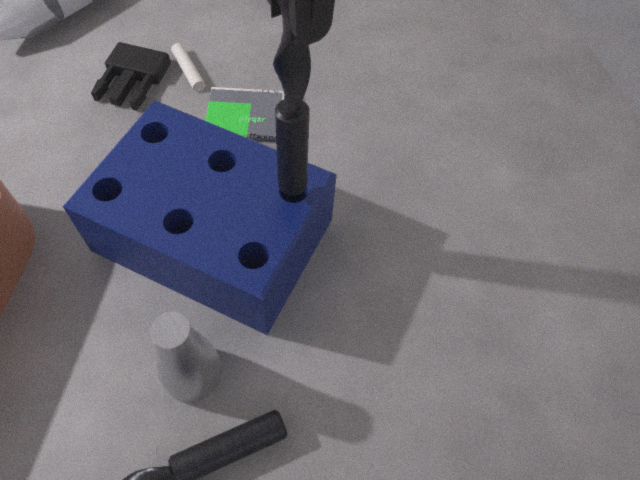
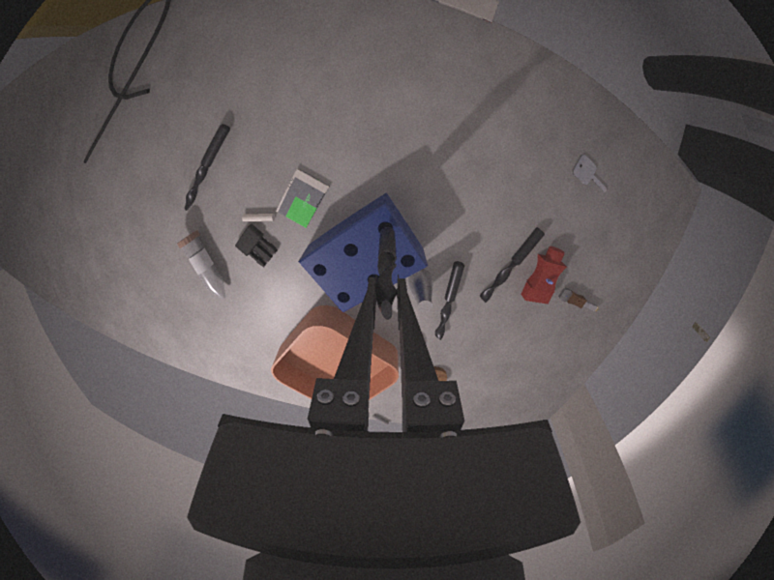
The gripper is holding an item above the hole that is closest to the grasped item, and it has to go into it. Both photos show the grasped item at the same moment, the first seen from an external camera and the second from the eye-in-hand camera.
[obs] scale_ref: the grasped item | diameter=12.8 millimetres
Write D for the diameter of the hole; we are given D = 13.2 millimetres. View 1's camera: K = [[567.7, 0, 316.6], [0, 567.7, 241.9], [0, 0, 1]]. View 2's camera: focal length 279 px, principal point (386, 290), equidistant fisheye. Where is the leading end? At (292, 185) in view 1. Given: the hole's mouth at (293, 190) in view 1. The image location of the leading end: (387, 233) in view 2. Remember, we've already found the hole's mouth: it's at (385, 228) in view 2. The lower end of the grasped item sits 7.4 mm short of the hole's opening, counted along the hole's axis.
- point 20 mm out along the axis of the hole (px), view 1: (293, 163)
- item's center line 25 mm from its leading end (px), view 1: (292, 148)
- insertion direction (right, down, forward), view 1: [-0.03, 0.50, 0.86]
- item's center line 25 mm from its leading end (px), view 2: (387, 245)
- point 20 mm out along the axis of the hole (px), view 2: (385, 237)
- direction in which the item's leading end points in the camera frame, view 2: [0.01, -0.54, 0.84]
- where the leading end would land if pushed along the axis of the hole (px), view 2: (387, 230)
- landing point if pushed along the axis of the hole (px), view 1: (292, 194)
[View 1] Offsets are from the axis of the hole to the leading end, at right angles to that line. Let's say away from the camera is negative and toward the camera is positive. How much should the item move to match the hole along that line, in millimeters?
-2.2 mm
